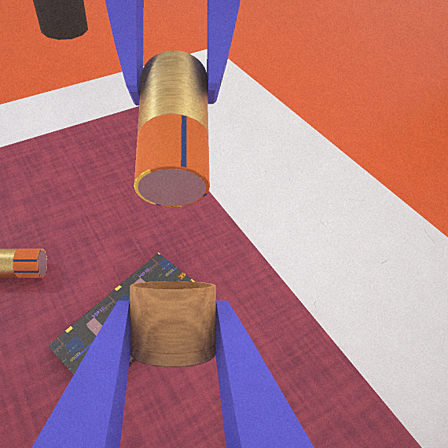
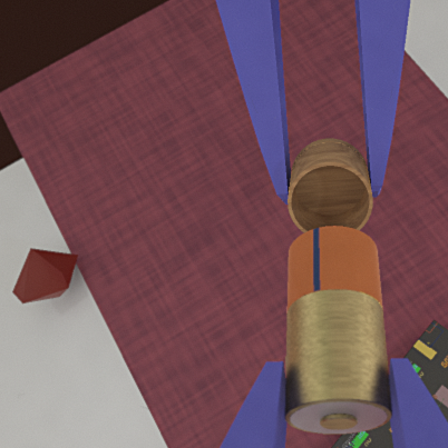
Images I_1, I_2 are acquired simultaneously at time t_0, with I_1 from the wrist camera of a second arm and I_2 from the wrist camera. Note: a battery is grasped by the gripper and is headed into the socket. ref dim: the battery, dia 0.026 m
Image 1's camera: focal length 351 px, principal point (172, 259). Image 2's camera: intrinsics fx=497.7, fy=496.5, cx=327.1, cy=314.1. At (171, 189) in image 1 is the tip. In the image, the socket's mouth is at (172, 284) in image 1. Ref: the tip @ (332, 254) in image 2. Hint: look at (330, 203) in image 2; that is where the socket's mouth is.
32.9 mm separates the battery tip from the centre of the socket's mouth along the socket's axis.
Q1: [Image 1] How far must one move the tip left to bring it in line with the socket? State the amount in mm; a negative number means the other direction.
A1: -0.4

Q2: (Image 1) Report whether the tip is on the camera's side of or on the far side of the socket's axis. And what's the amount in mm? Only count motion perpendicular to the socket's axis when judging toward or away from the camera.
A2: far side, 0.6 mm

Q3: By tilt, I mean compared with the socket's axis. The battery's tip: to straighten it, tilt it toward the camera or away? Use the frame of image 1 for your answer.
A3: Away, by 22°.

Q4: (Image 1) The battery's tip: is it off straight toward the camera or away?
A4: Toward, by 22°.
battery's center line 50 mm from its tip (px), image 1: (174, 79)
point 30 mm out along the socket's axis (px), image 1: (172, 197)
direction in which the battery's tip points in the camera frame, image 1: [-0.02, 0.94, -0.35]
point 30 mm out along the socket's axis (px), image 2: (331, 247)
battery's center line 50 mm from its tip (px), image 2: (338, 419)
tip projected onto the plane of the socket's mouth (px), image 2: (331, 205)
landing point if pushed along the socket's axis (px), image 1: (171, 284)

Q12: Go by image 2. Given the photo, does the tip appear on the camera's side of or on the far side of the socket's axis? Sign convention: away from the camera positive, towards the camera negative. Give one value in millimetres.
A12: +0.5

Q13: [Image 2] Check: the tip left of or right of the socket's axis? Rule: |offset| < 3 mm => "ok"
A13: ok
